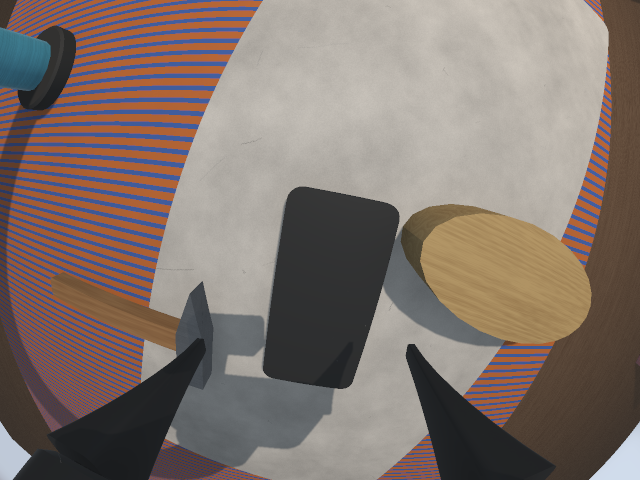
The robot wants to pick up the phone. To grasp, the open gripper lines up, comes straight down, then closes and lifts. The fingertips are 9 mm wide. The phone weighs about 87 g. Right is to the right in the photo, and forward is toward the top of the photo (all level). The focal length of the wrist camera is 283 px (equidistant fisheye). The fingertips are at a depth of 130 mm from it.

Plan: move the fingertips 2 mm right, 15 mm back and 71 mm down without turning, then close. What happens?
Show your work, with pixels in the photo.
Open fingertips: [245, 309] and [383, 311]
Their height above the table: 6 mm
Way in: clear.
The fingers overlap it by 3 mm from their tips.
Width at the pads: 77 mm
Once gripped, the pads press on it about 10° from head-on.
Weight: about 87 g
Center of mass: [324, 302], 8 mm horizontally from the middle of where it's gripped
The pads can hold that.
Answer: It's held firmly, and lifts cleanly.

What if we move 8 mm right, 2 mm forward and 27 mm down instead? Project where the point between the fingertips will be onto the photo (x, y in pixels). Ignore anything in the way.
[321, 321]

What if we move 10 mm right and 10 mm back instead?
[324, 367]

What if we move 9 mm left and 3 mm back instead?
[284, 355]

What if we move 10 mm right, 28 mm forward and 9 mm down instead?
[325, 293]

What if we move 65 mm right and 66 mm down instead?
[402, 295]

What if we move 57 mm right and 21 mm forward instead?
[425, 312]

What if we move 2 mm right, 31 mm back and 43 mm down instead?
[312, 351]

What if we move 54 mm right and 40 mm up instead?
[437, 405]
